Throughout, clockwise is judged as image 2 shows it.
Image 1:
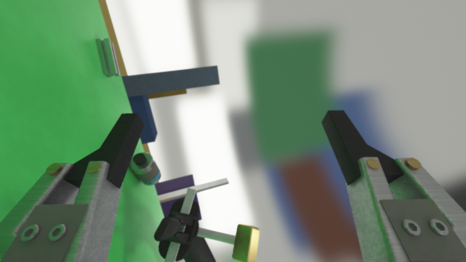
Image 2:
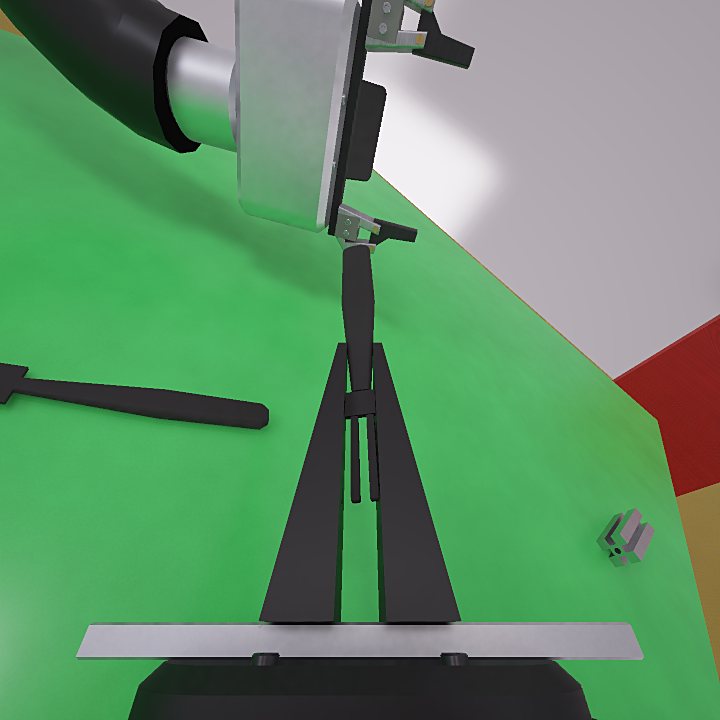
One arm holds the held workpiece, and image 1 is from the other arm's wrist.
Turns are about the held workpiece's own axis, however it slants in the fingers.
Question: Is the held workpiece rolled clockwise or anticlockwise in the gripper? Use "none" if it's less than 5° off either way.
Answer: anticlockwise
